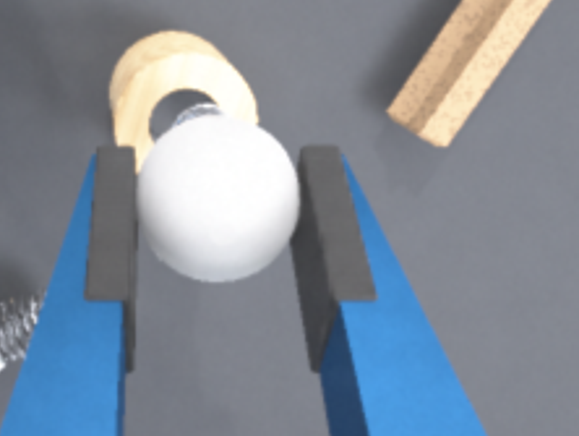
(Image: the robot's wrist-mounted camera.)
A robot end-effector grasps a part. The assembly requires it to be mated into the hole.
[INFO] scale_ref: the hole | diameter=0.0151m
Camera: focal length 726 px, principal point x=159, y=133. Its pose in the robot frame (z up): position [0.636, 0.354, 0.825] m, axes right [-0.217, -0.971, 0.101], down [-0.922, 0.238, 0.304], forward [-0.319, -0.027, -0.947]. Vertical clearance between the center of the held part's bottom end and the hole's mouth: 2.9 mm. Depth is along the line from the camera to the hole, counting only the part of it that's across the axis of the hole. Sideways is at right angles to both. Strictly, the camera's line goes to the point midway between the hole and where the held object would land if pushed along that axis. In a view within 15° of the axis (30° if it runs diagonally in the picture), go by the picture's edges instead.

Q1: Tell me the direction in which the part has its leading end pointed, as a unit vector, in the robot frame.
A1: [-0.02, -0.10, -0.99]
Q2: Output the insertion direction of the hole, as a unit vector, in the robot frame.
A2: [0.00, 0.00, -1.00]
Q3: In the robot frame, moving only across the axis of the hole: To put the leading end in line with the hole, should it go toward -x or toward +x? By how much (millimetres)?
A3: +x, 2 mm
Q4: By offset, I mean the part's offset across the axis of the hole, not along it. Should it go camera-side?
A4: Yes.
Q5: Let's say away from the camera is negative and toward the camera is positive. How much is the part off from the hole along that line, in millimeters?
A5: -3 mm
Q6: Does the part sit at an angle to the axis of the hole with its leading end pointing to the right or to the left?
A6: right
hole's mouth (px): x=186, y=124
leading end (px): x=204, y=137
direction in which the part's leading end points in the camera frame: [0.00, -0.31, 0.95]
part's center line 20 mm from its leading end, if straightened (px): x=223, y=173
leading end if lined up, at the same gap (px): x=188, y=129
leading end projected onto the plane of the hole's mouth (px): x=202, y=132
